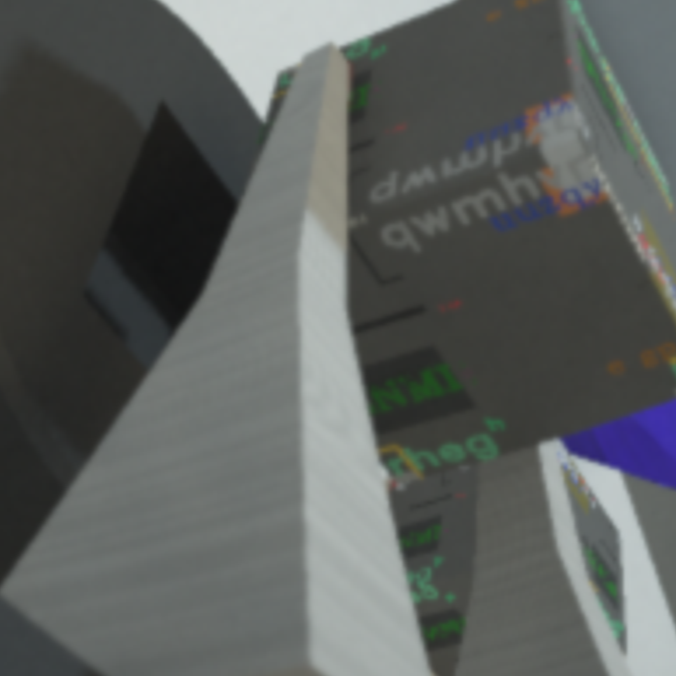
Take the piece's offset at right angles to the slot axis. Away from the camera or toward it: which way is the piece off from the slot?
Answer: toward
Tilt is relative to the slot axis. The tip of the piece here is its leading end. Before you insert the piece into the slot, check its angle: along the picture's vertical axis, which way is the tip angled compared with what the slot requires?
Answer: Up
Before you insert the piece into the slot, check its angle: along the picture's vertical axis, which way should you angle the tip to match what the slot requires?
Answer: Down
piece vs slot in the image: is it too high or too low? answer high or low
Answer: low
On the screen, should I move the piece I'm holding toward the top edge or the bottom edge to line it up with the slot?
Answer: top
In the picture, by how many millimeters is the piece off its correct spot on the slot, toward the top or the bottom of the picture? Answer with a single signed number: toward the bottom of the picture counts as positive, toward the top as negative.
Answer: +1.7 mm
